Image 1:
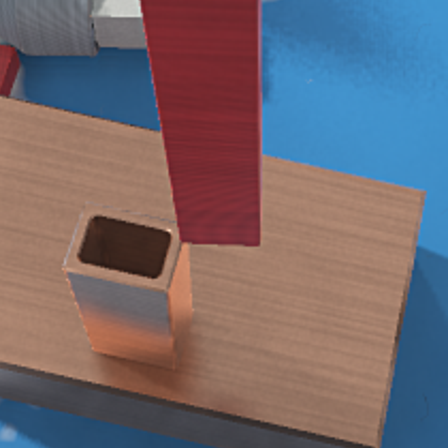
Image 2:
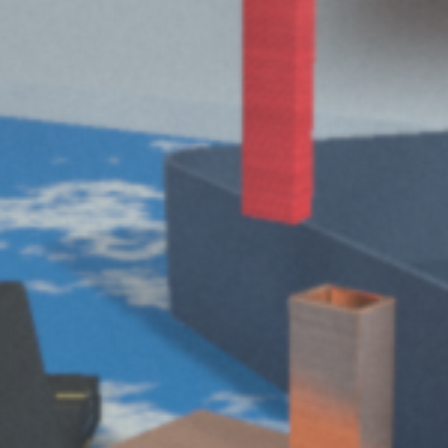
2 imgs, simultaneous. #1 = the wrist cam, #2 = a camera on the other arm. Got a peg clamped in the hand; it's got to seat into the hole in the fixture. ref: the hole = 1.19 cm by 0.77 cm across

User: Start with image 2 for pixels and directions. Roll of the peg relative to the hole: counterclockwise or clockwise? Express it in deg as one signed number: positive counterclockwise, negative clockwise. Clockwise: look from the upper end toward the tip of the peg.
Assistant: 10
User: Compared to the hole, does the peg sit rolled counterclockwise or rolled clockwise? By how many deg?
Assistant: Counterclockwise, 10°
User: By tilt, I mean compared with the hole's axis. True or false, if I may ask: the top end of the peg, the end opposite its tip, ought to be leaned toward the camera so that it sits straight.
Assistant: False
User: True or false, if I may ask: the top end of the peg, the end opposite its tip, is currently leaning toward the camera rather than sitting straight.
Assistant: True
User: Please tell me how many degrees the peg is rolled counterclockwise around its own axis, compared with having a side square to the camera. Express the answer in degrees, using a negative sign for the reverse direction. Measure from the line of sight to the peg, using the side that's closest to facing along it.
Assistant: -28
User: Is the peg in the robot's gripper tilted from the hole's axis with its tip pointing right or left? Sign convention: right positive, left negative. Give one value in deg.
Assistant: -1
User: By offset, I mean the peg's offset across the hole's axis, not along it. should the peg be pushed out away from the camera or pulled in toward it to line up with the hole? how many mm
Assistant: pulled in toward the camera, 8.1 mm
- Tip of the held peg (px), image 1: [221, 223]
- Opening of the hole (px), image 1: [125, 245]
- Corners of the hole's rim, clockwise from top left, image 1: [92, 213], [173, 231], [159, 279], [76, 260]
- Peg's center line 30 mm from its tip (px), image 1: [209, 76]
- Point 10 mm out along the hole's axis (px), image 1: [118, 212]
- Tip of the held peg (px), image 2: [276, 214]
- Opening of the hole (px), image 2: [342, 297]
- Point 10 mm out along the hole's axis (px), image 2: [342, 240]
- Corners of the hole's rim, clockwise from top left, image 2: [301, 296], [328, 286], [383, 298], [357, 308]
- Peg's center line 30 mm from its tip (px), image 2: [278, 36]
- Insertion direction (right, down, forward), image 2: [-0.03, 0.92, 0.38]
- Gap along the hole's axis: 12.5 mm
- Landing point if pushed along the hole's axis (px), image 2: [277, 284]
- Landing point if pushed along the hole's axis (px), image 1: [221, 264]
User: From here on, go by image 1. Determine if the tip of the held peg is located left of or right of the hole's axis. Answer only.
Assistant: Right
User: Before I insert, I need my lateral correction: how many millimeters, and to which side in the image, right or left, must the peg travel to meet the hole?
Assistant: 13.2 mm, left
